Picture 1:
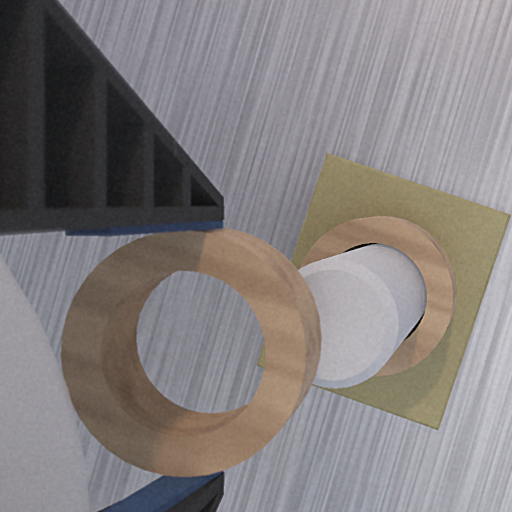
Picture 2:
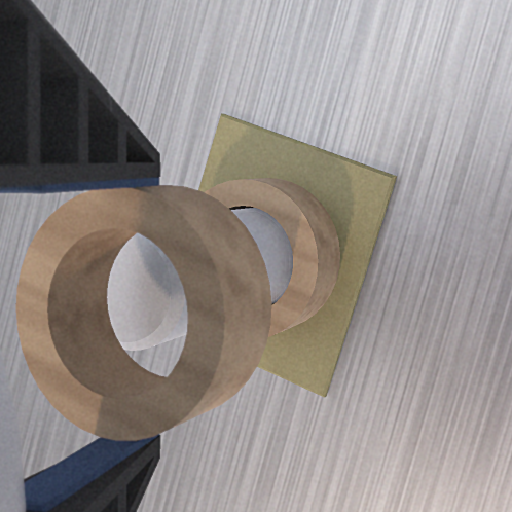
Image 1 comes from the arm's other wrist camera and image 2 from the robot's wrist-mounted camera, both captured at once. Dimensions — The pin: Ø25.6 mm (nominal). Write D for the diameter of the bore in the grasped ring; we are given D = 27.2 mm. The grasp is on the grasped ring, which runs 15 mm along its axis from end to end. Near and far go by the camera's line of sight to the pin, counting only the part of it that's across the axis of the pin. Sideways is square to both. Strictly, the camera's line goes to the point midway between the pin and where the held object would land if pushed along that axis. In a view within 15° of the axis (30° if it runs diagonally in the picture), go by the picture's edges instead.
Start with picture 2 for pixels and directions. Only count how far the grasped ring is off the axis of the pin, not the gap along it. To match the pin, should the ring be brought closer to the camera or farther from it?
Farther
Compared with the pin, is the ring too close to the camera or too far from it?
Too close
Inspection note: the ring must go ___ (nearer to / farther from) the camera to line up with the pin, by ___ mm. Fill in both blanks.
Farther from, 18.9 mm
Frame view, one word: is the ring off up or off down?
down
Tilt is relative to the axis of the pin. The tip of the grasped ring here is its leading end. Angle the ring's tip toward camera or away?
away
